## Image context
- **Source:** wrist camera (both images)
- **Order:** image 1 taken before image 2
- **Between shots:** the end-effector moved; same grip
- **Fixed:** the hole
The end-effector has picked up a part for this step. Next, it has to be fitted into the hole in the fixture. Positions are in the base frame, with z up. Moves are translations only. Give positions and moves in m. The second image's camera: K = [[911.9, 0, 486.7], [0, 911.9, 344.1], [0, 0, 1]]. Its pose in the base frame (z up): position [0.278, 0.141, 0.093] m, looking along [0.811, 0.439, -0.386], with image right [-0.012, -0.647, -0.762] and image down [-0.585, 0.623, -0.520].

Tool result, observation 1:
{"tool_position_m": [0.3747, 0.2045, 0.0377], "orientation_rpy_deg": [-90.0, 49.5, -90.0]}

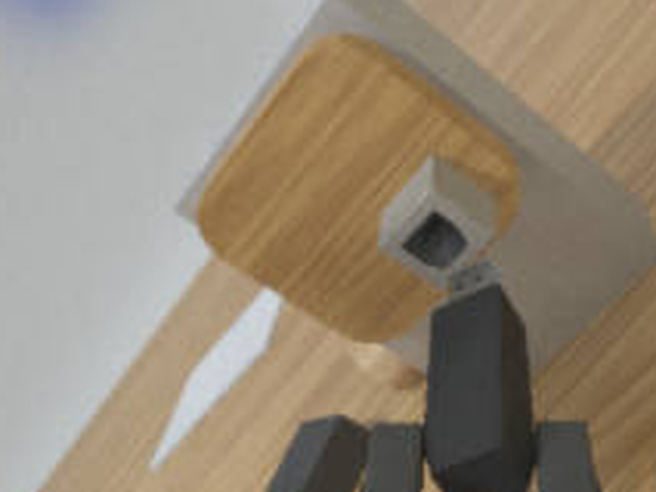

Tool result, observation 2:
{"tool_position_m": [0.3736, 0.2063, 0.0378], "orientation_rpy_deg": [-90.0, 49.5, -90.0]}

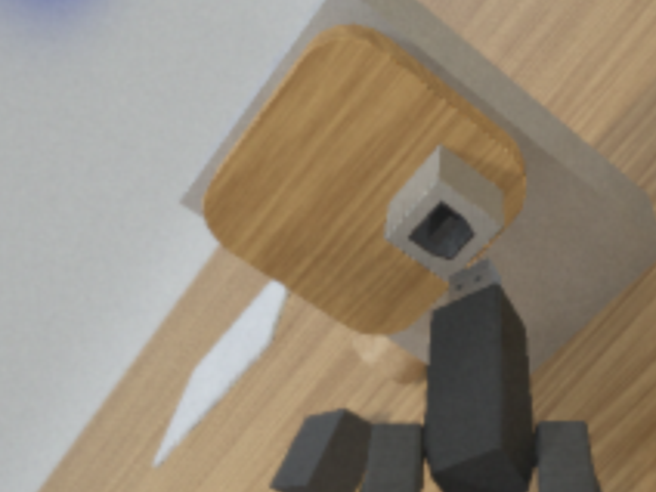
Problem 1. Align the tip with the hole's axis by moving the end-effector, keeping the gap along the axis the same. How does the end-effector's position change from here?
[0.0000, -0.0002, 0.0083]
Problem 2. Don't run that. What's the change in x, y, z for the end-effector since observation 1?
[-0.0011, 0.0018, 0.0001]
